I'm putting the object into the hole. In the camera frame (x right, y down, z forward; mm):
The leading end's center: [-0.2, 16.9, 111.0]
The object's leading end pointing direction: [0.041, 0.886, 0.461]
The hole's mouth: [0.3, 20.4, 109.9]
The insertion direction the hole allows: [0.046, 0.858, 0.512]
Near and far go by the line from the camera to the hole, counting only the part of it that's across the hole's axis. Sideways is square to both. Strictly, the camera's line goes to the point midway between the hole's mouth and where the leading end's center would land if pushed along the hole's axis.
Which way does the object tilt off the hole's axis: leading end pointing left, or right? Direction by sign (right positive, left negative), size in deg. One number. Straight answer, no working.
-0.4
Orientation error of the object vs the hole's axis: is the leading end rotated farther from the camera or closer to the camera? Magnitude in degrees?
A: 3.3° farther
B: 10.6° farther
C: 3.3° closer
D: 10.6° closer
C
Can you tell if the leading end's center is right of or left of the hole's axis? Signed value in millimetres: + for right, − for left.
-0.3
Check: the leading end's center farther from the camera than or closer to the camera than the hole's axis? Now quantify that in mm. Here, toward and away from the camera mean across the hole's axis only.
farther, 2.8 mm
